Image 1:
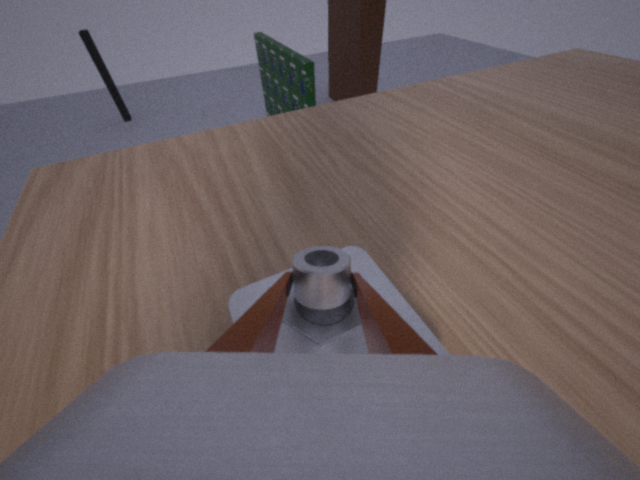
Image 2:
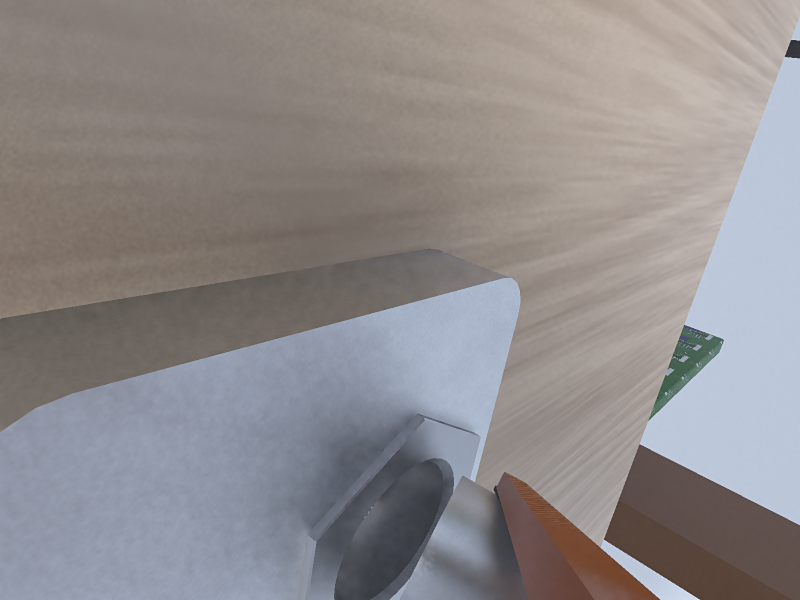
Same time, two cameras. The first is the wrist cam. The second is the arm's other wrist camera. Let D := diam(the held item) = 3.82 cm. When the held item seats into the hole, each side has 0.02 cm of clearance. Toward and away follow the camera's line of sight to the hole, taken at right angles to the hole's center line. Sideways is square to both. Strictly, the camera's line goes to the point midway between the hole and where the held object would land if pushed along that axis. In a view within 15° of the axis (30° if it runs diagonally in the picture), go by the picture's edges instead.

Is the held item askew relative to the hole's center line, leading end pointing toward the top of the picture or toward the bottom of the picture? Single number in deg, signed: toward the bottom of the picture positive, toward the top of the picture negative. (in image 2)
7
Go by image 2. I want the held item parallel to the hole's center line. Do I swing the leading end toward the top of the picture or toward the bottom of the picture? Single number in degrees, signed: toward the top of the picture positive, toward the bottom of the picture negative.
7
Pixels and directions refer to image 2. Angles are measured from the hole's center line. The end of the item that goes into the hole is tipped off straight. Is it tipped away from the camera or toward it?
toward
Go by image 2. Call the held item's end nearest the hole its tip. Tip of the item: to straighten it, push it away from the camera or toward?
Away
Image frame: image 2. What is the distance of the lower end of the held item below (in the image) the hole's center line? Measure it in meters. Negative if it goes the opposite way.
-0.0014
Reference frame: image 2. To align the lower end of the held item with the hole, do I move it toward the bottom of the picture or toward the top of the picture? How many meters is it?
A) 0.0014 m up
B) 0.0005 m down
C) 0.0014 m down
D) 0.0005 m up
C
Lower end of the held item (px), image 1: (322, 291)
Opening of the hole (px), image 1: (324, 297)
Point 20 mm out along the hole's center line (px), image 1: (323, 281)
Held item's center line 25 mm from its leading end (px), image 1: (321, 259)
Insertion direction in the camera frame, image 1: [0.03, 0.70, 0.72]
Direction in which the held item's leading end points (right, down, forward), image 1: [0.02, 0.91, 0.42]
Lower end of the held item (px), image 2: (425, 549)
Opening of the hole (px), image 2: (399, 537)
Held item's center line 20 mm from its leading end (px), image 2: (503, 597)
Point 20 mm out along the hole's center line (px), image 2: (466, 590)
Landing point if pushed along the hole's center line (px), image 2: (403, 532)
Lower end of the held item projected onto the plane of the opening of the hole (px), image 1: (322, 297)
